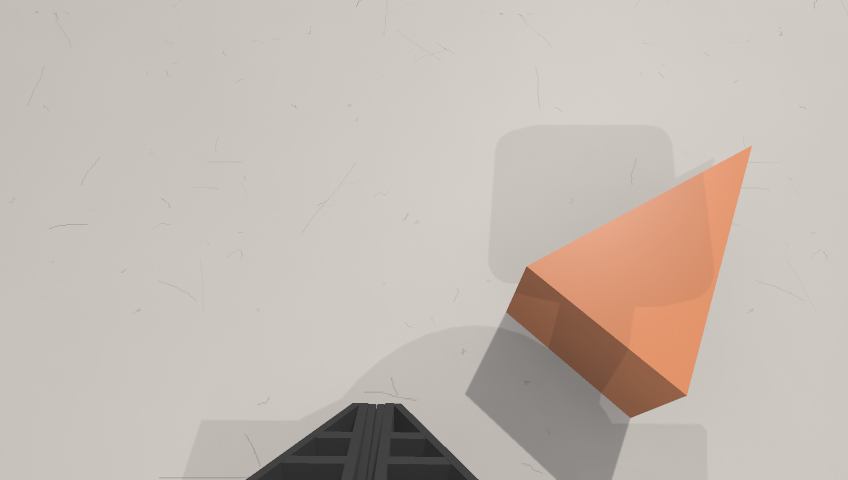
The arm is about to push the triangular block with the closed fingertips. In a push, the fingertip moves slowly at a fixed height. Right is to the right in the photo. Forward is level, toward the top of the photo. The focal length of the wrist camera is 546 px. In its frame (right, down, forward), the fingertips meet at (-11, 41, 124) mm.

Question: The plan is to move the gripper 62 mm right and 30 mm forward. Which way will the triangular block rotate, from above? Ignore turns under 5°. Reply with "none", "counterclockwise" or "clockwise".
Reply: none

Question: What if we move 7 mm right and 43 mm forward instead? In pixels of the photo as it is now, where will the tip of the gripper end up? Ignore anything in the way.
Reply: (411, 248)

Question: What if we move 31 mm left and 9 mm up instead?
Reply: (229, 413)
